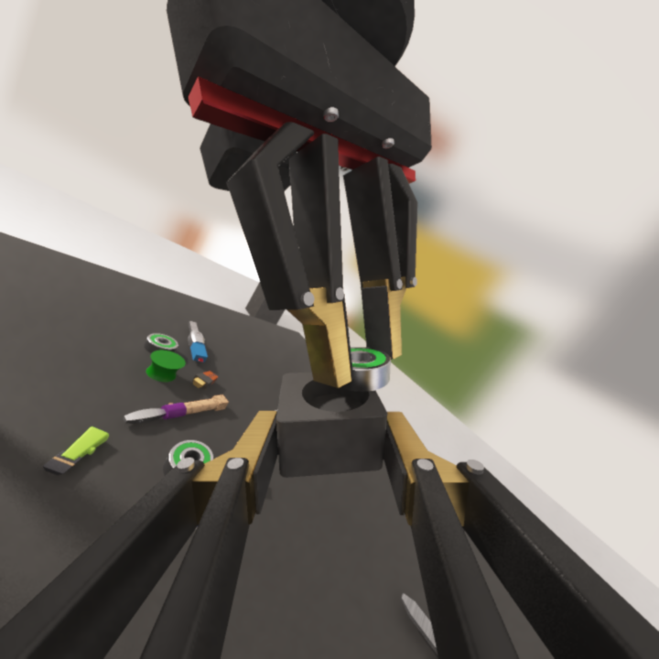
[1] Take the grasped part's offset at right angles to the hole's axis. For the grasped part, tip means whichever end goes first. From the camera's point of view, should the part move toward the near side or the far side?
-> Toward the near side.
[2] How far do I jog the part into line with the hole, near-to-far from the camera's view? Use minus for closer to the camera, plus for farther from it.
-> -14 mm
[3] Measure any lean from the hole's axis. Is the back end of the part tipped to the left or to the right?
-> left
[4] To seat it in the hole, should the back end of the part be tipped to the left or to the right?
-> right
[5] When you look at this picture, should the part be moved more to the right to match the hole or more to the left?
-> left
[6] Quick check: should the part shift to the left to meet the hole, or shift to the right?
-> It should shift to the left.
